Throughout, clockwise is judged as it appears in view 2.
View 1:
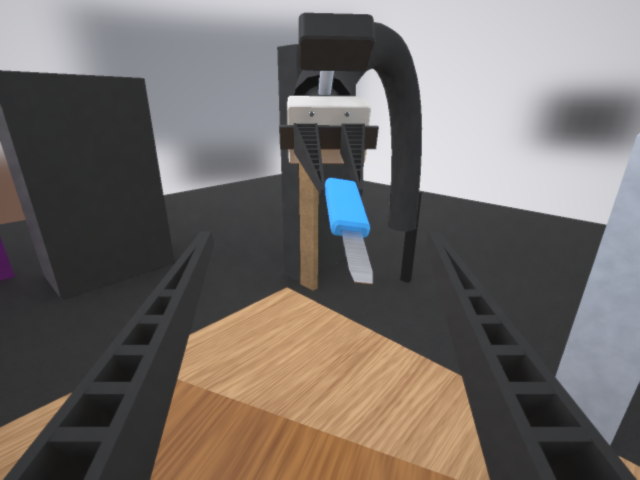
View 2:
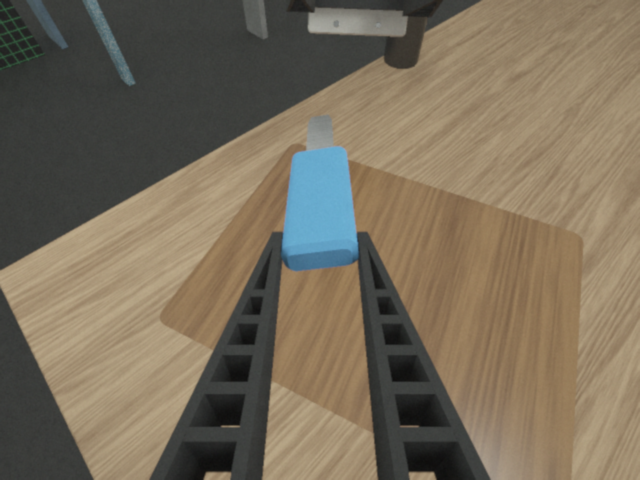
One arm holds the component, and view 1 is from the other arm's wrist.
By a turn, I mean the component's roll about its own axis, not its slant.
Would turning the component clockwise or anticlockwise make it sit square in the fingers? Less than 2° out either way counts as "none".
Clockwise

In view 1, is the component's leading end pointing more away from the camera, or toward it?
Toward

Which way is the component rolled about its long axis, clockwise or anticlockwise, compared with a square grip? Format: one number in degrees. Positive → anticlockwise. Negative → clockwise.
9
